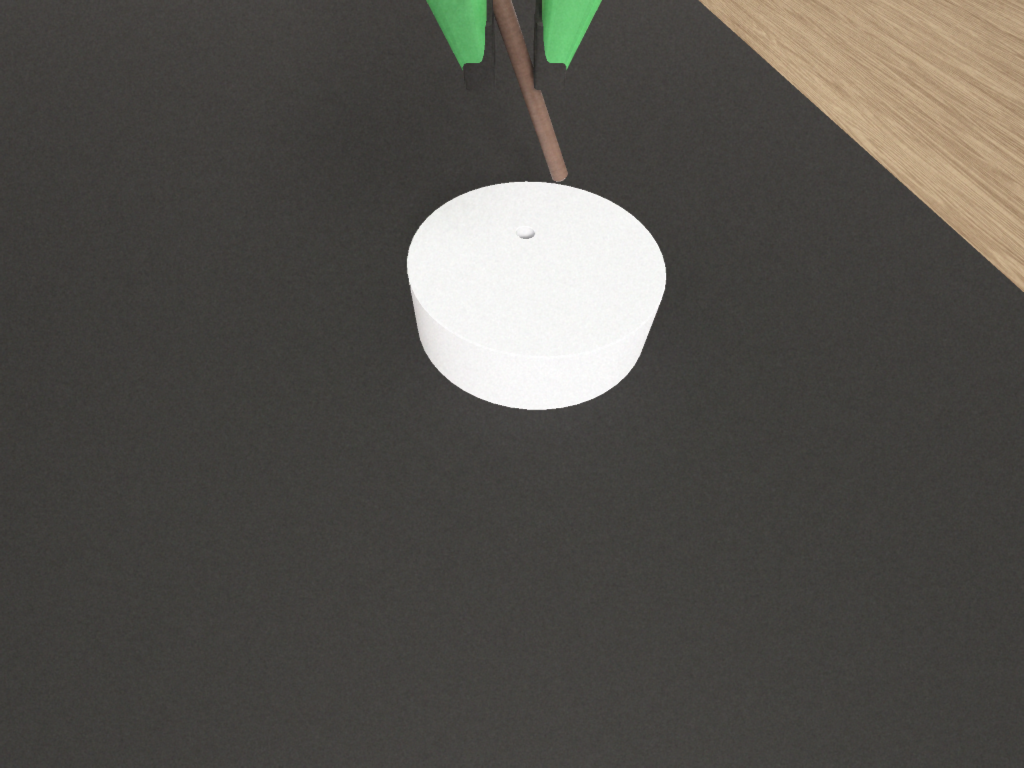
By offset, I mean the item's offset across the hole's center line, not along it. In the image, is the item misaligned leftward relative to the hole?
No

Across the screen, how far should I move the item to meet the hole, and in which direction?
8.7 mm to the left

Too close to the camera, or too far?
Too far.

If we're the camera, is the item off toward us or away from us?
away from us

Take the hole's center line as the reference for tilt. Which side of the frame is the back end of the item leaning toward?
Left

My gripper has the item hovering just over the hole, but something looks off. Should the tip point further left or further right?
Further left.

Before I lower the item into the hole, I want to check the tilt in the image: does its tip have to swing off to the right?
No
